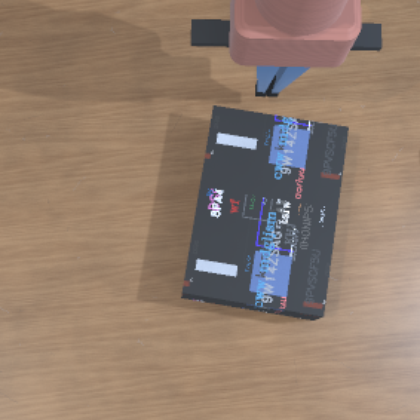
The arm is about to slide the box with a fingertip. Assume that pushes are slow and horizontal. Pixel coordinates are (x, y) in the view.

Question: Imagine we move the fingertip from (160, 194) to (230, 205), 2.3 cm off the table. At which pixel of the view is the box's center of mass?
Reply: (263, 213)

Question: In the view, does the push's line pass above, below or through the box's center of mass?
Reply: Through it

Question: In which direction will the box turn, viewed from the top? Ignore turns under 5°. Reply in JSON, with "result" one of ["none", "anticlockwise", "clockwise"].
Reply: {"result": "none"}
